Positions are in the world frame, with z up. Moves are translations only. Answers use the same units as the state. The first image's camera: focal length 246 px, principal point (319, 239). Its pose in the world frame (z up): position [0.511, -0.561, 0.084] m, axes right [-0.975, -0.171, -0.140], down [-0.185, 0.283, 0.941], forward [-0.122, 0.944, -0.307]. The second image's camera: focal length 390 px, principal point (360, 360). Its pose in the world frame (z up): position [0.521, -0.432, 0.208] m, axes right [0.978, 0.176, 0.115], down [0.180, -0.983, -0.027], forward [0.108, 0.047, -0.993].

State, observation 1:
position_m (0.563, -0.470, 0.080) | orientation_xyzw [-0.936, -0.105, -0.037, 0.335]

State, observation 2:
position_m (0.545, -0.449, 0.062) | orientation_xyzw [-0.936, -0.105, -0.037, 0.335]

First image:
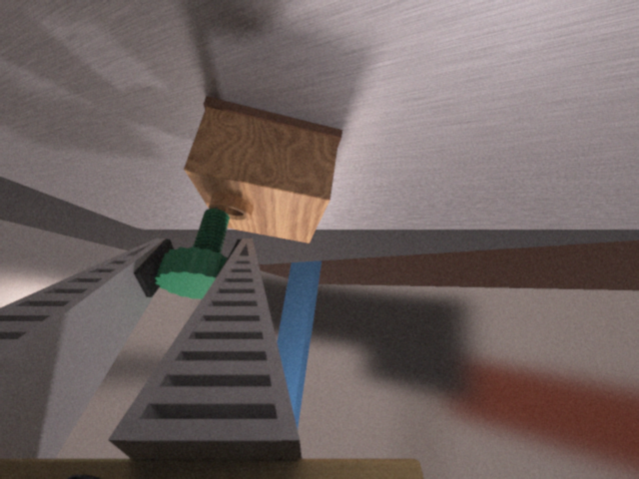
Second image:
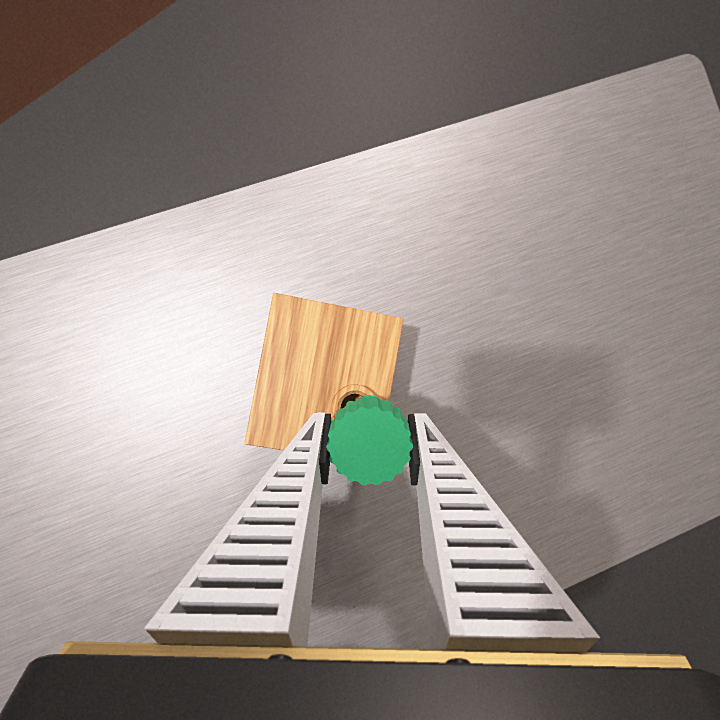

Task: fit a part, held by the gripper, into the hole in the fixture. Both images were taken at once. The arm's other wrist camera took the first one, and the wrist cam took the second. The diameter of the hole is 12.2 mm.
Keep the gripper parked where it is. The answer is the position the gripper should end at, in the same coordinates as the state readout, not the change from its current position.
(0.545, -0.449, 0.062)
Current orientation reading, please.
[-0.936, -0.105, -0.037, 0.335]
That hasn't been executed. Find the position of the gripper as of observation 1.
(0.563, -0.470, 0.080)
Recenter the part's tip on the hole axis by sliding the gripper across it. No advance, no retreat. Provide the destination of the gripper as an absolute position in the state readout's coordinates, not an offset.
(0.539, -0.450, 0.062)
